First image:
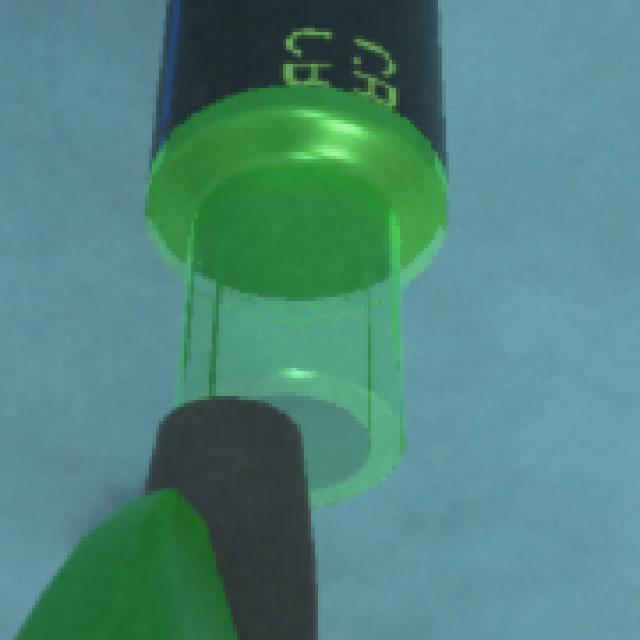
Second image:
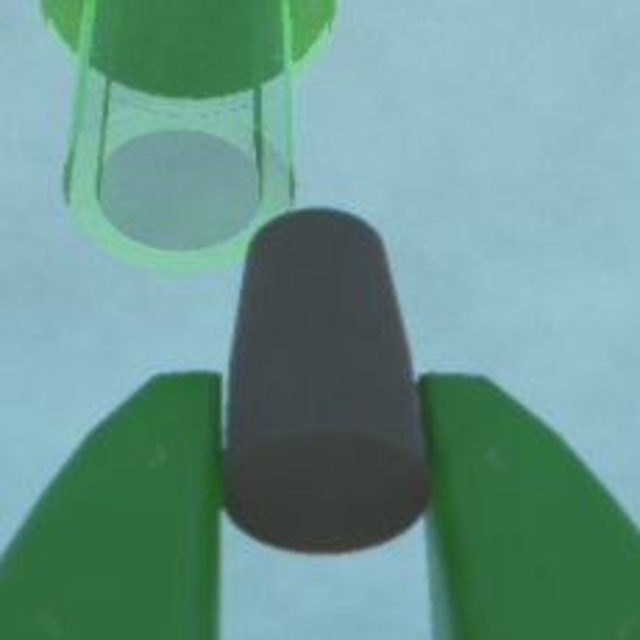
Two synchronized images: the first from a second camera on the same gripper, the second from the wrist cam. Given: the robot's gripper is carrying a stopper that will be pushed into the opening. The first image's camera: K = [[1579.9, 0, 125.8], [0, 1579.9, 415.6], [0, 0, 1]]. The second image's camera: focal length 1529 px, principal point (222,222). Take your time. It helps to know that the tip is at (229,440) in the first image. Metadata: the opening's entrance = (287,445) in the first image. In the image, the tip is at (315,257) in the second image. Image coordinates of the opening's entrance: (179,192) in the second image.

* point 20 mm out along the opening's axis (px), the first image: (281,621)
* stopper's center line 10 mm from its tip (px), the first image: (223,534)
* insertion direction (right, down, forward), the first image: [0.09, -0.79, 0.60]
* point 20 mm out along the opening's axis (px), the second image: (172,347)
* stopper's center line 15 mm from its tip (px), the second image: (320,381)
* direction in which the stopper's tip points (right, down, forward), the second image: [0.01, -0.70, 0.71]
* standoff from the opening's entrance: 8.5 mm
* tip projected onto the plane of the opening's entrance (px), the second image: (312,195)
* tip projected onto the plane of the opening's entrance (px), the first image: (233,367)
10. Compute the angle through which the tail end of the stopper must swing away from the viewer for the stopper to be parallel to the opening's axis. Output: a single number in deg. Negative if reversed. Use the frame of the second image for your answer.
0
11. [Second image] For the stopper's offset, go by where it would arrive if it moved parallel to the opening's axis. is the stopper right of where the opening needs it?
yes
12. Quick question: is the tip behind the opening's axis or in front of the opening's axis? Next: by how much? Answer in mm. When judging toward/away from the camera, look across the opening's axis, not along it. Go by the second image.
0.4 mm behind
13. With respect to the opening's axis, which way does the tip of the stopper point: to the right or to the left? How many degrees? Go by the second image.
0°
